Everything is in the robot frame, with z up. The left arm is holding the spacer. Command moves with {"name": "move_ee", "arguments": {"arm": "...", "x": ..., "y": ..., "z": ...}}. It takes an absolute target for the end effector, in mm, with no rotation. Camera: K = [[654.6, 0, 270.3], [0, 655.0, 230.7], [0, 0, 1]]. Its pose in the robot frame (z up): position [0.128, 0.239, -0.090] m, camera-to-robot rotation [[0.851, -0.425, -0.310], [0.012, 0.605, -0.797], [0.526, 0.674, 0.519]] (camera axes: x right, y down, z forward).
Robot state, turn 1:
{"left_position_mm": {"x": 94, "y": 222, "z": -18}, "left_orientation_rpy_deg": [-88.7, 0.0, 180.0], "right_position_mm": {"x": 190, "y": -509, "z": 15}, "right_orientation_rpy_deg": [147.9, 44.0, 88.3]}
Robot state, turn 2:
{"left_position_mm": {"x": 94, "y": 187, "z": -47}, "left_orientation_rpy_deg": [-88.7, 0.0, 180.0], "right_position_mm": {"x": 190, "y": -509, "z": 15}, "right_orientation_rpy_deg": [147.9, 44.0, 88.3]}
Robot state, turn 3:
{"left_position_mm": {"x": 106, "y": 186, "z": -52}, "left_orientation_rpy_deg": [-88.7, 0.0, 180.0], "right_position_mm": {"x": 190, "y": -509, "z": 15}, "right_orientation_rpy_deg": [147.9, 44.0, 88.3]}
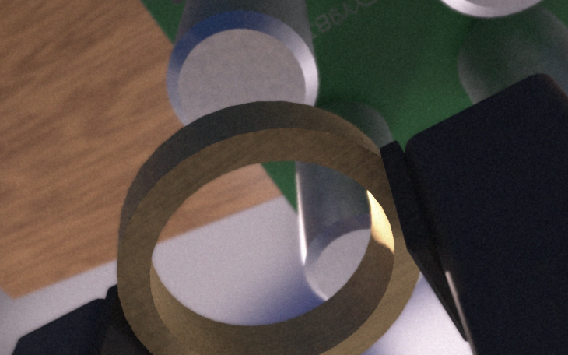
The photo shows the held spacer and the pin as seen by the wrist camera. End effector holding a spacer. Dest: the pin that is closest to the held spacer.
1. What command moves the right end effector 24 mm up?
{"name": "move_ee", "arguments": {"arm": "right", "x": 190, "y": -509, "z": 39}}
